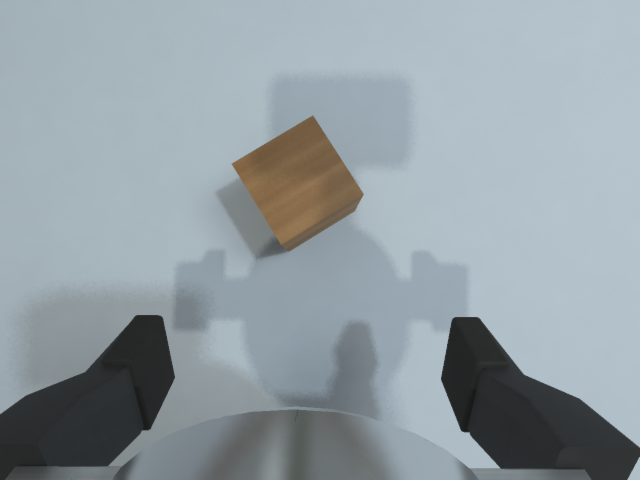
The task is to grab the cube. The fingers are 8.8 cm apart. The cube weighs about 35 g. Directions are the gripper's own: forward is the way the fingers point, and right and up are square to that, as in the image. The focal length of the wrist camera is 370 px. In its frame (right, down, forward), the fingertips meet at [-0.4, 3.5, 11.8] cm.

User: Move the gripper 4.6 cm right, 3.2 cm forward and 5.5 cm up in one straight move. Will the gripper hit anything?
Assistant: No.
